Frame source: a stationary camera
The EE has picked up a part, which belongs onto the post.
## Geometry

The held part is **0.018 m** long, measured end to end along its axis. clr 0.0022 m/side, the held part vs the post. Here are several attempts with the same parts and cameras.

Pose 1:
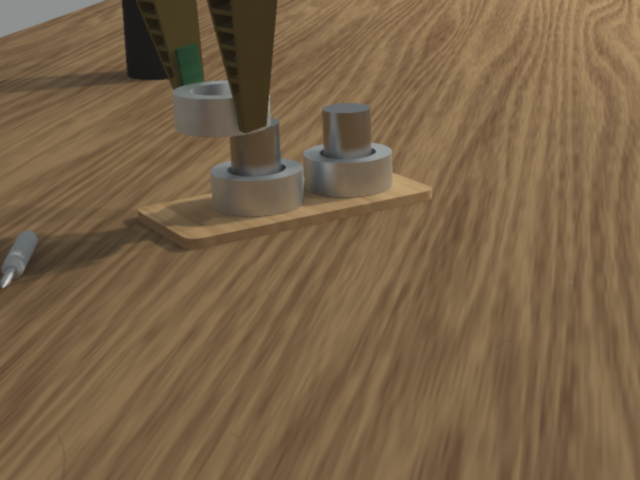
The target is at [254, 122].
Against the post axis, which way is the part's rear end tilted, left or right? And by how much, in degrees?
0°
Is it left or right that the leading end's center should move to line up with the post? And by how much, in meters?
0.0149 m right
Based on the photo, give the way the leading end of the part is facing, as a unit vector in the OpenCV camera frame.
[0.04, 0.95, 0.31]

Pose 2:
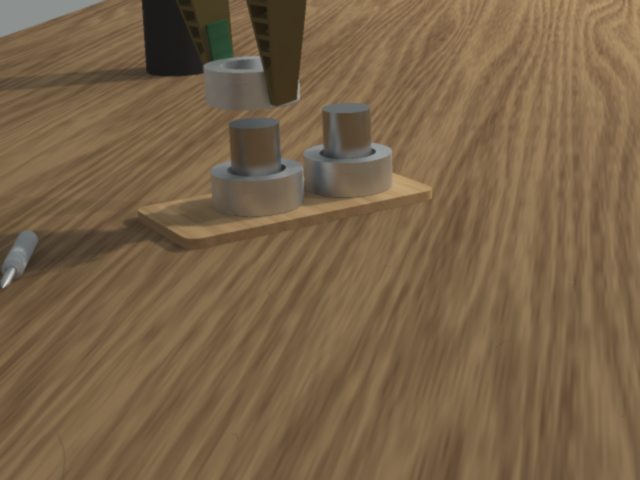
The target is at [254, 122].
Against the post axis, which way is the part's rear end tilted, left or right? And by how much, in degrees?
0°
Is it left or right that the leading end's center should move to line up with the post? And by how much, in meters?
0.0000 m
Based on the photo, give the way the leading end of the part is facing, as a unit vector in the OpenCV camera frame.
[0.04, 0.95, 0.31]

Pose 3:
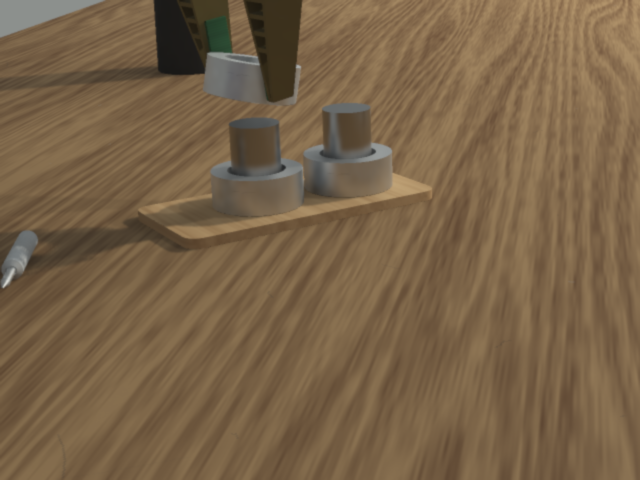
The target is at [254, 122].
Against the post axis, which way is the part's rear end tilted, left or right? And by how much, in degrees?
11° right
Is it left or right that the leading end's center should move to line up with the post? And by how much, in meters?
0.0015 m right
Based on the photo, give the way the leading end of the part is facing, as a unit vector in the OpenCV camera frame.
[-0.14, 0.96, 0.23]

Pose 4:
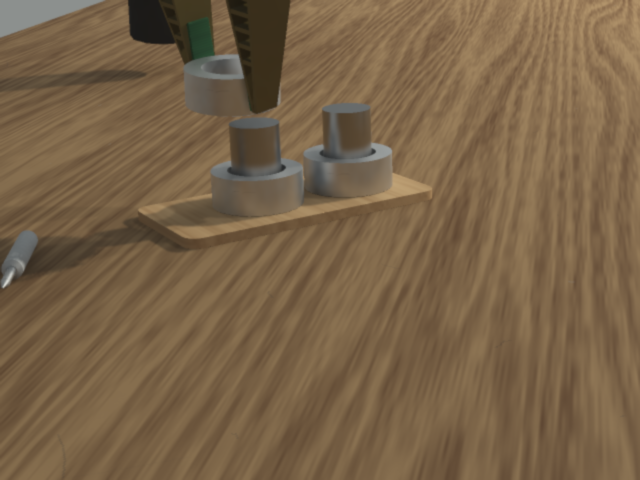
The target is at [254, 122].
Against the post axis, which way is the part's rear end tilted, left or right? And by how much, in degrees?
1° right
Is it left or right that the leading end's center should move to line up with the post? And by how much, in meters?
0.0095 m right
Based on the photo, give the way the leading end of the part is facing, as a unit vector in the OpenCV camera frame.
[0.01, 0.92, 0.39]

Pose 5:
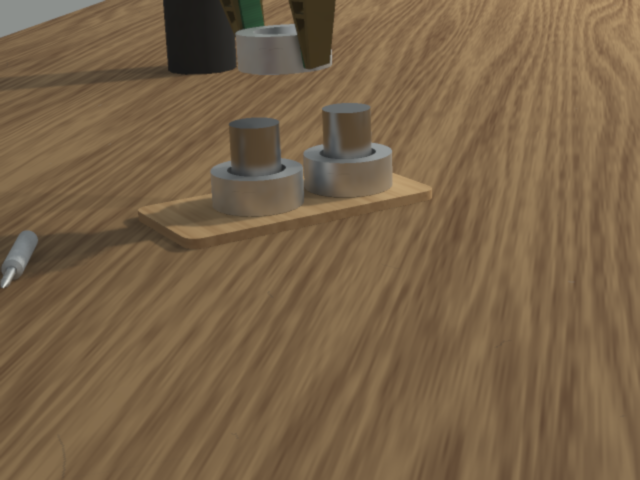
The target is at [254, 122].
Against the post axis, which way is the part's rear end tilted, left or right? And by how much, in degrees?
1° left
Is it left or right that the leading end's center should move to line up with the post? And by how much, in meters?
0.0164 m left
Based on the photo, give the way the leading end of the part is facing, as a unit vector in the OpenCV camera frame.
[0.06, 0.96, 0.29]

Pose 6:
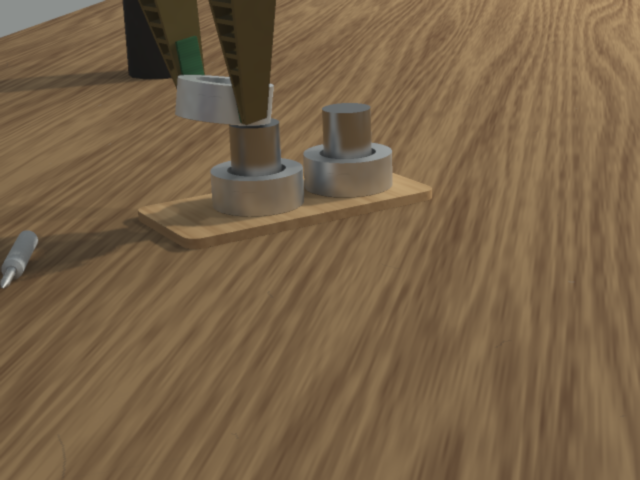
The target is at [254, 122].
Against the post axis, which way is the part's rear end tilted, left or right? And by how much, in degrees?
8° right
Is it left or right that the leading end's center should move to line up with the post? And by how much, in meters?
0.0148 m right
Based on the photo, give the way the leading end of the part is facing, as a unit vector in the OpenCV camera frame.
[-0.10, 0.97, 0.21]

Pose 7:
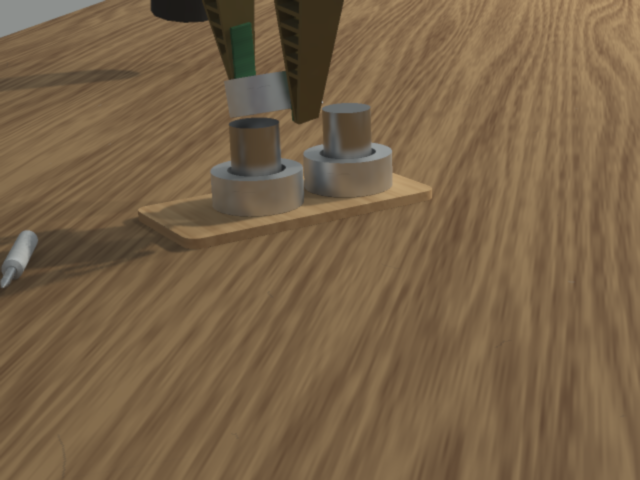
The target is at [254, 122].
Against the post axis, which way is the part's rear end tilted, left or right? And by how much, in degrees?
6° left
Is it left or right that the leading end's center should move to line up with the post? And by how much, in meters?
0.0111 m left
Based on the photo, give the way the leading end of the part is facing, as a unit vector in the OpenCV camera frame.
[0.16, 0.98, 0.12]

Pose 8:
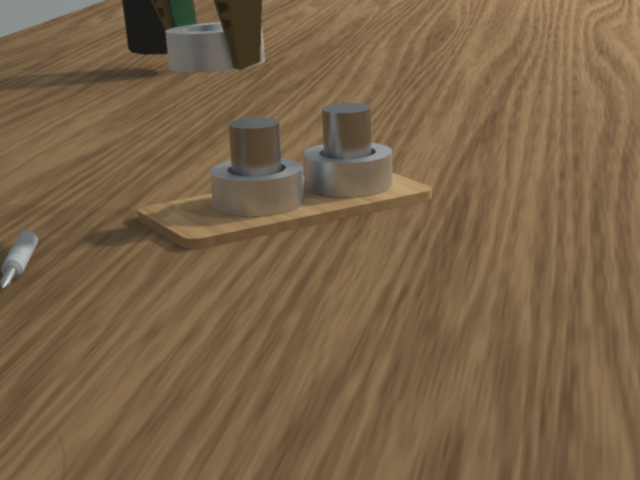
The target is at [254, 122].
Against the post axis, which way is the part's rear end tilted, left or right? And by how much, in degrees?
2° left
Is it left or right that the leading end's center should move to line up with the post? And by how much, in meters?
0.0159 m right
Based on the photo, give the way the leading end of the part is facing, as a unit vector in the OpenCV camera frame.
[0.07, 0.96, 0.28]
